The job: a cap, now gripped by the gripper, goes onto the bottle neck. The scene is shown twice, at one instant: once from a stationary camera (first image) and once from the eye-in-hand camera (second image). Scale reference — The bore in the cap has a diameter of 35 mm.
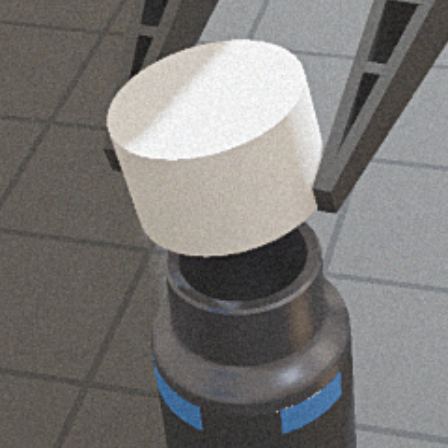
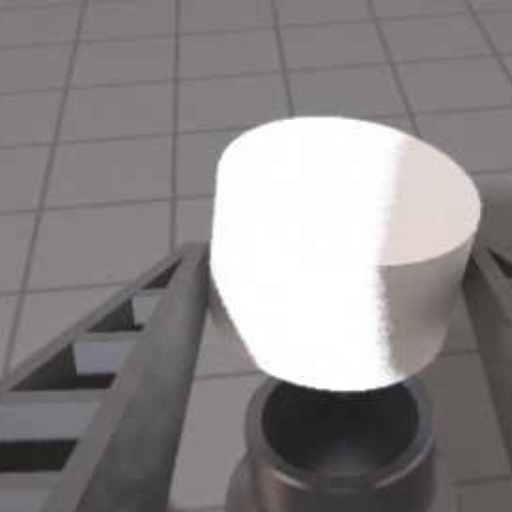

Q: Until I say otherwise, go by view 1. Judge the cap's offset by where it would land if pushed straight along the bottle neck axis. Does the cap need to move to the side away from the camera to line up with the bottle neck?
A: Yes
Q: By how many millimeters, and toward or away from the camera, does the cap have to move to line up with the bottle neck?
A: 4.4 mm away from the camera.
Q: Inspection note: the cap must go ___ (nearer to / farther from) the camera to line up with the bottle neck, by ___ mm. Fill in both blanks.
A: Farther from, 4.4 mm
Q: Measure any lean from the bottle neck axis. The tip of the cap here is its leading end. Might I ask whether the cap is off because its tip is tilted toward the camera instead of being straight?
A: Yes
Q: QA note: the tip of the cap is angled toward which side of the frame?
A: Right
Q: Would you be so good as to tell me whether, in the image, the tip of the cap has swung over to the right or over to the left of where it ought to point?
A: It has swung 8.8° over to the right.
